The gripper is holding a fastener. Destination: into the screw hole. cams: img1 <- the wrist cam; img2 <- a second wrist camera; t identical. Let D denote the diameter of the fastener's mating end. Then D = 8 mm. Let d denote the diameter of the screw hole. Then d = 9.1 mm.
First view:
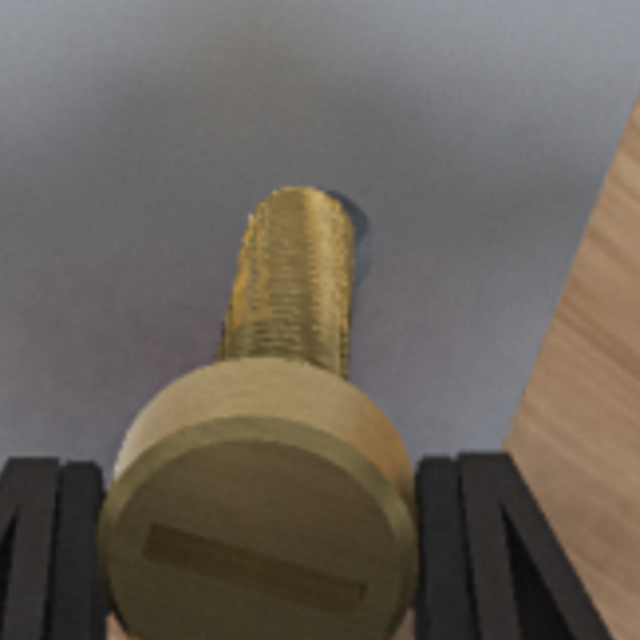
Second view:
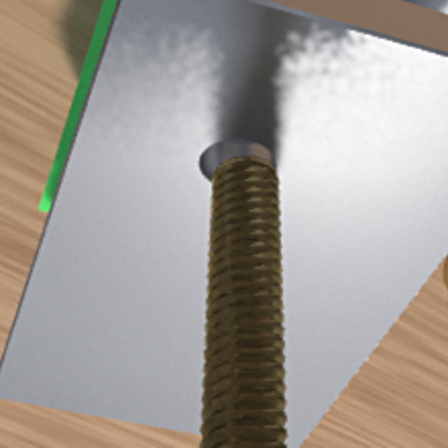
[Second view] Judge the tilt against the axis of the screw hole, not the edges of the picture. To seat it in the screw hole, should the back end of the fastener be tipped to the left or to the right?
left
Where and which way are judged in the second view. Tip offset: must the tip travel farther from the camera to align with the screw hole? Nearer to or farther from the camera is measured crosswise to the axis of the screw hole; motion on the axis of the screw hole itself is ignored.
no
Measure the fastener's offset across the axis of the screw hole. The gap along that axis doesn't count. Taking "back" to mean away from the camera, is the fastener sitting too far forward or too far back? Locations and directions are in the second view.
too far back
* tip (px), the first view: (300, 235)
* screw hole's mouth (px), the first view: (313, 248)
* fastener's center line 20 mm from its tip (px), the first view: (284, 351)
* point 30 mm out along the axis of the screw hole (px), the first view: (334, 453)
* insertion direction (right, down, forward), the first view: [-0.02, -0.36, 0.93]
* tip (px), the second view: (245, 175)
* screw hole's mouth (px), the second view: (237, 165)
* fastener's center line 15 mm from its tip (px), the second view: (244, 303)
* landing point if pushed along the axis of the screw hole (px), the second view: (246, 172)
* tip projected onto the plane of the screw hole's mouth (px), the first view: (299, 233)
